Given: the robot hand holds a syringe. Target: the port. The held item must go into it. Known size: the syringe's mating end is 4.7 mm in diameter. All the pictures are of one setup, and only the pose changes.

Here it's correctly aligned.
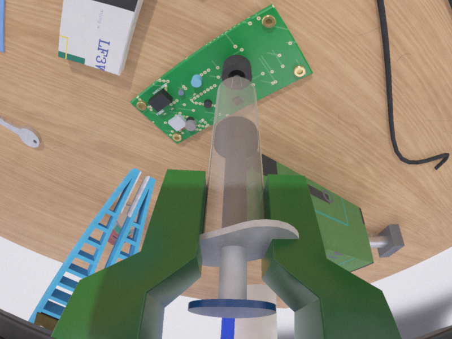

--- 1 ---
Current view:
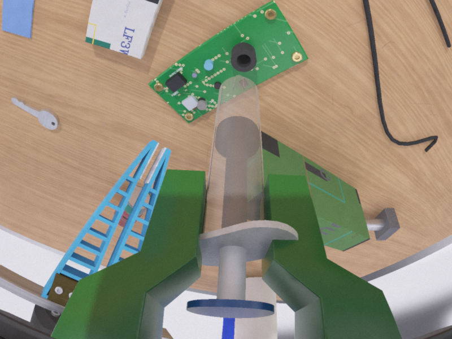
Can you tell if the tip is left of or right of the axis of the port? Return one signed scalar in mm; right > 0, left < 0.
-2.5
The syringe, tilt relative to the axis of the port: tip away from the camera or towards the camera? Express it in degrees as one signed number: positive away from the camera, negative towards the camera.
-0.2
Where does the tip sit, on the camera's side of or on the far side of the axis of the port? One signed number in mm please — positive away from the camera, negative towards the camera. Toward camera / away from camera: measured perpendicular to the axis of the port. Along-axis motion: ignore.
-3.3
